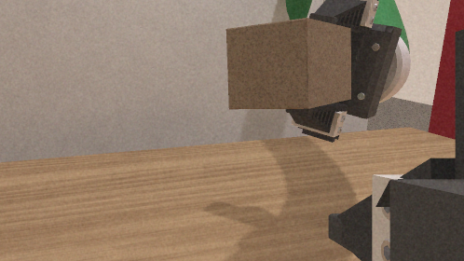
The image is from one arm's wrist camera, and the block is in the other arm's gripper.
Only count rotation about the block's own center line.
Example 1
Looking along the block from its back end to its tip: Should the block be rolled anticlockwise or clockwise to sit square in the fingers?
Anticlockwise

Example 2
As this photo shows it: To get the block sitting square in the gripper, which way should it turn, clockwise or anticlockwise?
Clockwise

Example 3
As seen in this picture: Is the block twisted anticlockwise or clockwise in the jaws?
Anticlockwise

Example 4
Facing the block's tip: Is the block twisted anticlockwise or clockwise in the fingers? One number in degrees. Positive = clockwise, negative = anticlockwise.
-15.8
